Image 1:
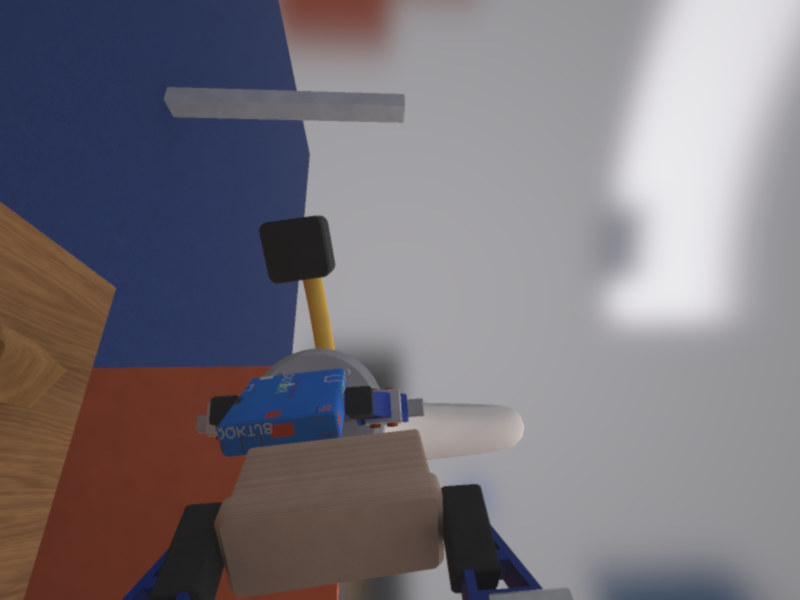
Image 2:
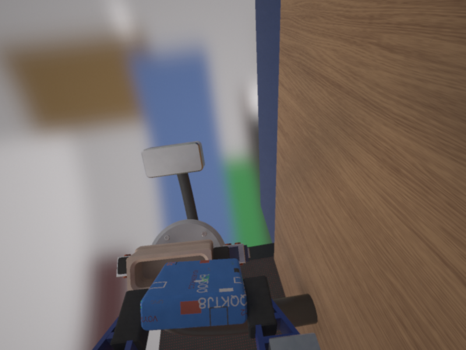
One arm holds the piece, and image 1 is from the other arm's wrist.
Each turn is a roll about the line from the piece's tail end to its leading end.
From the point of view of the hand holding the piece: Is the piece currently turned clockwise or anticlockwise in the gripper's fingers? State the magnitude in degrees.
3° clockwise
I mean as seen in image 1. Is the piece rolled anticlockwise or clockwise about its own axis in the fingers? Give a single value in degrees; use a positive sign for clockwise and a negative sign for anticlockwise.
-3
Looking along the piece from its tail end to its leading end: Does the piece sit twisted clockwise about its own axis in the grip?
yes
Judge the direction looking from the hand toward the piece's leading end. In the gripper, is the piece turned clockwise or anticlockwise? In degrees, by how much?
3° clockwise
